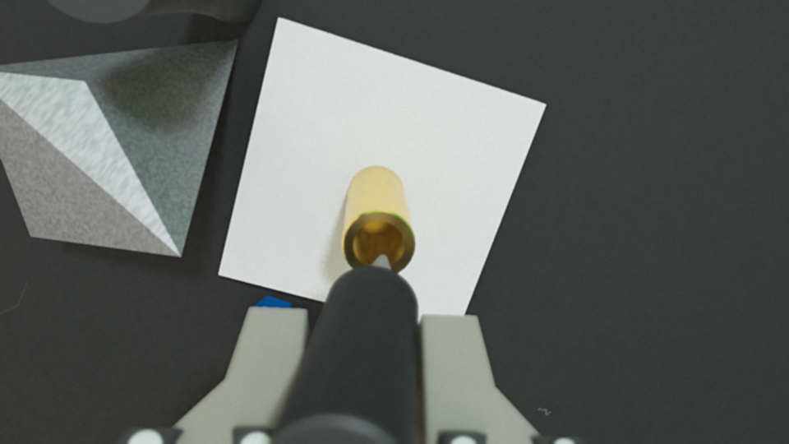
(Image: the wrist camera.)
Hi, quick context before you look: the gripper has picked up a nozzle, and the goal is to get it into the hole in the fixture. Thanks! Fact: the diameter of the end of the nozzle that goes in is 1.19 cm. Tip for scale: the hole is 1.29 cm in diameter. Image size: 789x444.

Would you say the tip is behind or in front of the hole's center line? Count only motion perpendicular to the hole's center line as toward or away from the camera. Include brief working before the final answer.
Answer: Tip at (382, 259), hole at (378, 245)
Gap along the axis ≈ 6.5 mm
Pushed straight in, it lands at (382, 249)
Its miss has a component of 4.3 px away from the viewer
Scale that way ≈ 3.7 px/mm
Offset = 4.3 / 3.7 = 1.2 mm
Answer: Behind
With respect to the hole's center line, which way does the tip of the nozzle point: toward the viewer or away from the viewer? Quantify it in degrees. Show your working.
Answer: If it were straight, the nozzle would be seen about 23° from end-on
It's seen about 22° from end-on
Its tail end leans 23 - 22 = 1° toward the viewer, so its tip points away from the viewer
Answer: 1° away
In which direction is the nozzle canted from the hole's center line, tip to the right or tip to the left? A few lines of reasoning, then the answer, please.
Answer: Tip at (382, 259)
50 mm back along its center line: (357, 379)
If it were straight, that would be at (390, 382)
The difference has a component of 33.2 px to the left
At about 6.4 px/mm, that's 33.2 / 6.4 = 5.2 mm
Its tail end leans asin(5.2 / 50) = 6° that way, so its tip points to the right
Answer: Right
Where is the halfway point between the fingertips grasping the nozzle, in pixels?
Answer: (363, 327)
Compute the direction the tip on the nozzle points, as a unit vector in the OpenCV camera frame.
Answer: [0.06, -0.31, 0.95]
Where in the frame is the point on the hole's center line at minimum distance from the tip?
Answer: (379, 255)
